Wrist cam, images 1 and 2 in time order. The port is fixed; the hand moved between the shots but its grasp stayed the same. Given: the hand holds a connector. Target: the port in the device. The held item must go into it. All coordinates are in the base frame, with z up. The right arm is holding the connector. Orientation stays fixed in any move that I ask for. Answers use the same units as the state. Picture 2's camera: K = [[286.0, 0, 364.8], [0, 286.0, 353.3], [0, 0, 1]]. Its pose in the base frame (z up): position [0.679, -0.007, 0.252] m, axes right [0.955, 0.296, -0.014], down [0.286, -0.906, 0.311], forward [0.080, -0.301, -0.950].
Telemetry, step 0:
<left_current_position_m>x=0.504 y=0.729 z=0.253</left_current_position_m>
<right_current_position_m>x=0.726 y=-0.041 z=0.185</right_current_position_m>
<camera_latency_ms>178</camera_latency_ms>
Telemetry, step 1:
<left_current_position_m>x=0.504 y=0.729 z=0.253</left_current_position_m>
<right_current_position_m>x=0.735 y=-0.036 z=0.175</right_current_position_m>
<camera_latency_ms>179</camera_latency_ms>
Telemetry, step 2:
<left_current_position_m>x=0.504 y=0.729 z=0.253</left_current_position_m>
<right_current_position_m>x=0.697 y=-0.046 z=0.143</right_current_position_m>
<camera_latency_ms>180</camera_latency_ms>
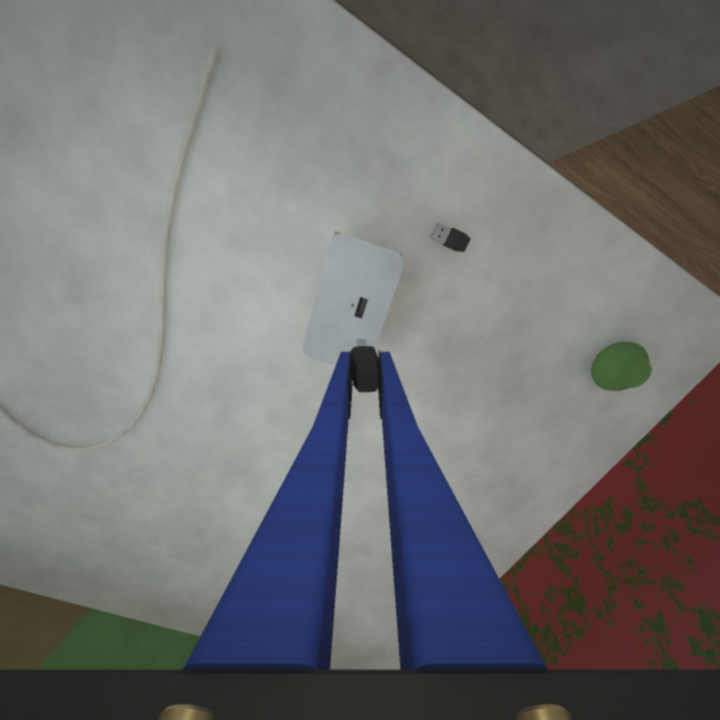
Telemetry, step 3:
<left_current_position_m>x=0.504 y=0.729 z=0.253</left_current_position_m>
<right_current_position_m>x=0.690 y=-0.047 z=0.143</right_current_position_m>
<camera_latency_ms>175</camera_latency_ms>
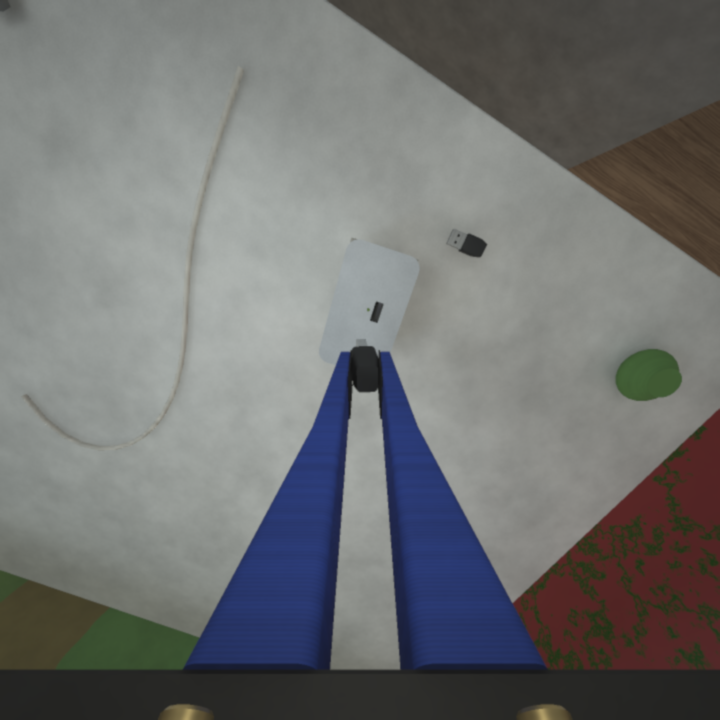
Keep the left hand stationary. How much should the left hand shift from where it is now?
x=0.000 y=0.000 z=0.000

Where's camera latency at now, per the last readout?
175 ms
